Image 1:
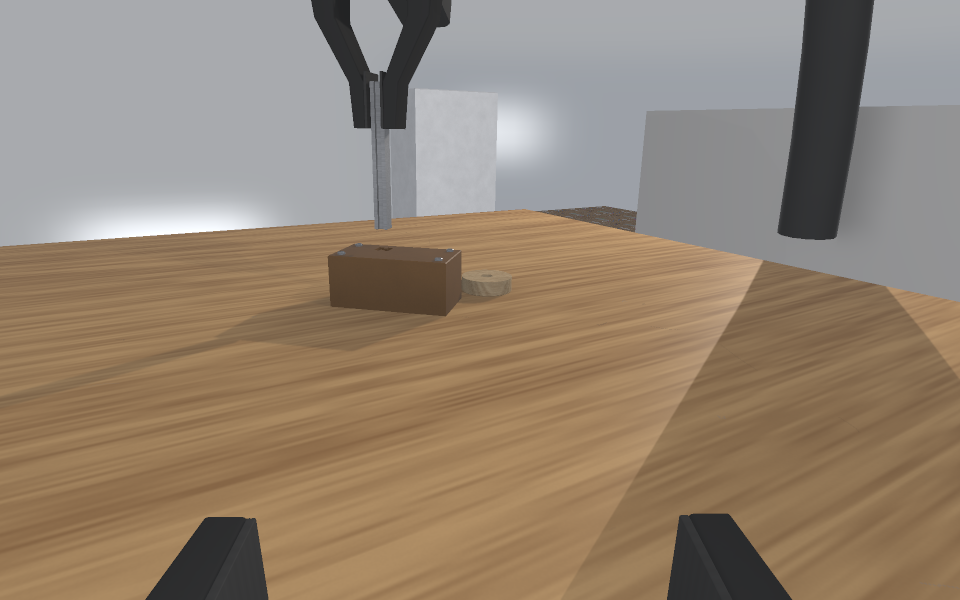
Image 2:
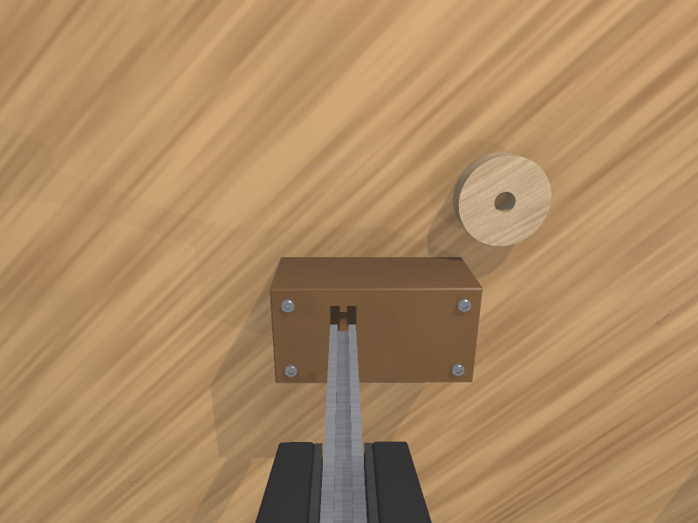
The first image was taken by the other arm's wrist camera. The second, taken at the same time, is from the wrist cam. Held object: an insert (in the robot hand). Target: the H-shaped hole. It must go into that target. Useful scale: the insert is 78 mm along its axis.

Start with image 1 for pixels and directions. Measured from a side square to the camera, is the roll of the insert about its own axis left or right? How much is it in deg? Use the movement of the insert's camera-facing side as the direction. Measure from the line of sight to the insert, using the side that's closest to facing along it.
Hard to tell from this view: somewhere between 32.0 deg left and 4.0 deg right. A closer look or another angle would help.
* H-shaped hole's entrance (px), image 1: [383, 249]
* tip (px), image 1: [383, 228]
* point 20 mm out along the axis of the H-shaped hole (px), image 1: [382, 214]
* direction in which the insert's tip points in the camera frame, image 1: [-0.02, 0.96, 0.28]
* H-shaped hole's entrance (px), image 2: [343, 317]
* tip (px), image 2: [343, 335]
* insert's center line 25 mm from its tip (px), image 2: [343, 386]
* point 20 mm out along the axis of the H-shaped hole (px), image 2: [343, 351]
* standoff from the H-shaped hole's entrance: 11.8 mm
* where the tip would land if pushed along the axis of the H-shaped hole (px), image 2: [342, 317]
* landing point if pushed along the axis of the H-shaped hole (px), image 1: [383, 248]
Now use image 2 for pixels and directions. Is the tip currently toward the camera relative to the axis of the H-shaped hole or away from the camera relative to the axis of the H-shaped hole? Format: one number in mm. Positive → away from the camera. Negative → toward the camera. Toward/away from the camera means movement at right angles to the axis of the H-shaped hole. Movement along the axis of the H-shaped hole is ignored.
-0.3
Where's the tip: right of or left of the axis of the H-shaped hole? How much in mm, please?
left, 0.1 mm
